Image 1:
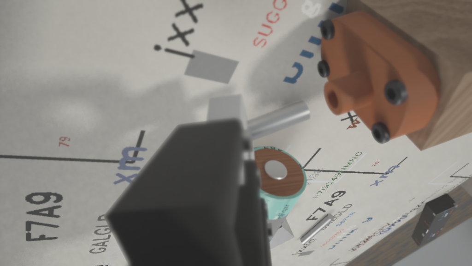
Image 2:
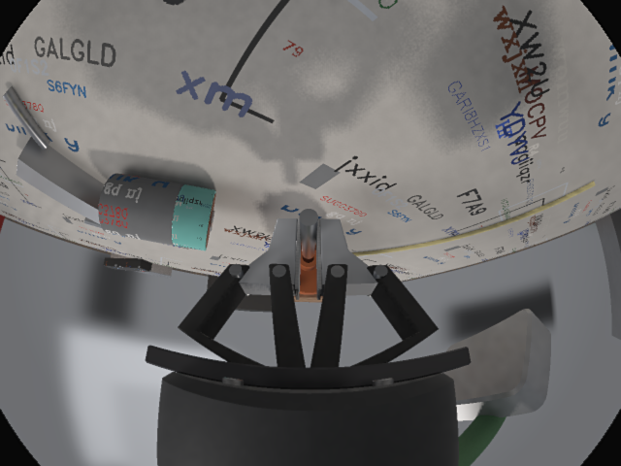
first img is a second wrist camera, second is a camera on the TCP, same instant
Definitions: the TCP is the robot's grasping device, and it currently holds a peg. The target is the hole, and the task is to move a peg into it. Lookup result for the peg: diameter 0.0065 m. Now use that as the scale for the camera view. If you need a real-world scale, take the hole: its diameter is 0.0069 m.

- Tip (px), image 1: (305, 110)
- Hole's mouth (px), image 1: (332, 98)
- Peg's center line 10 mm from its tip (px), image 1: (276, 120)
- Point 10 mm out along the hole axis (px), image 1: (304, 108)
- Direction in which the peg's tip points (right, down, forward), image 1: [0.94, -0.35, 0.06]
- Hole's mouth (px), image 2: (308, 256)
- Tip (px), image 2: (308, 252)
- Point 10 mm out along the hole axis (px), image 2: (309, 251)
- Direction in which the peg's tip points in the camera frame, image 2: [-0.01, 0.37, 0.93]
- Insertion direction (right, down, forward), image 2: [-0.04, 0.37, 0.93]
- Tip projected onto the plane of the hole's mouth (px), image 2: (307, 257)
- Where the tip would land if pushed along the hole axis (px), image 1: (333, 100)
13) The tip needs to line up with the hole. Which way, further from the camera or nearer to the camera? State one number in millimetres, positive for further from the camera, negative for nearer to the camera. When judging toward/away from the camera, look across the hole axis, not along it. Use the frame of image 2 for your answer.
0.6
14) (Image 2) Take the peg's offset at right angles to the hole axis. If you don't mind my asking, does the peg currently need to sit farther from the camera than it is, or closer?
farther
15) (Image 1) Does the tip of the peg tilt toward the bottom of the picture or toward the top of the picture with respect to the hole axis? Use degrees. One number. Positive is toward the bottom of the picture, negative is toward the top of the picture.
-1.3
